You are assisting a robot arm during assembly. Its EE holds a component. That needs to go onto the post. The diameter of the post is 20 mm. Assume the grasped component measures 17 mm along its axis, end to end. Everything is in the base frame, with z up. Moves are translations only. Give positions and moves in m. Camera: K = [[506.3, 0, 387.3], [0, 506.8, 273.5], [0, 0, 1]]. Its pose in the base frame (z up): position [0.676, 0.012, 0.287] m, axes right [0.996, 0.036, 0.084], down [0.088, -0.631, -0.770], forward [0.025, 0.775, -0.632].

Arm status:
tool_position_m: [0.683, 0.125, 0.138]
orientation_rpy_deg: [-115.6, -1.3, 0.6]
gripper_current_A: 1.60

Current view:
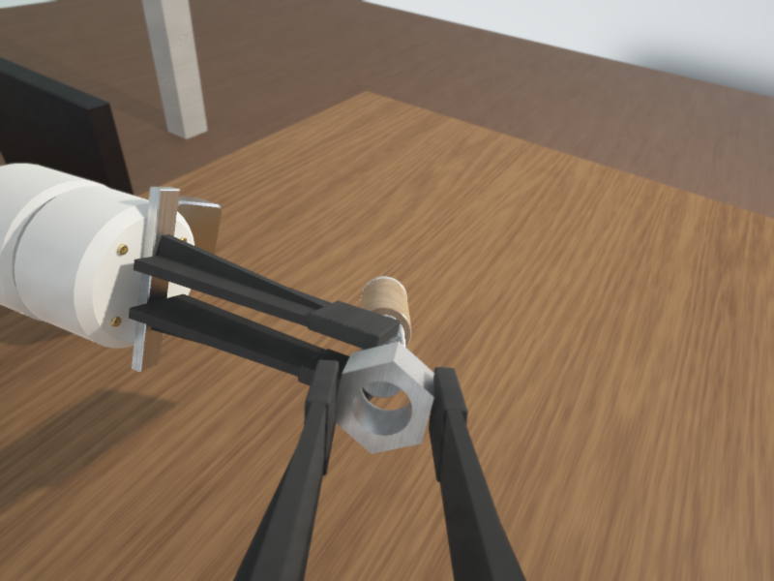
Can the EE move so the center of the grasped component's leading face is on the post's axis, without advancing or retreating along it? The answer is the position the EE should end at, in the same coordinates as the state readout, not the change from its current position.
[0.681, 0.126, 0.139]
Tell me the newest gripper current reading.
1.60 A
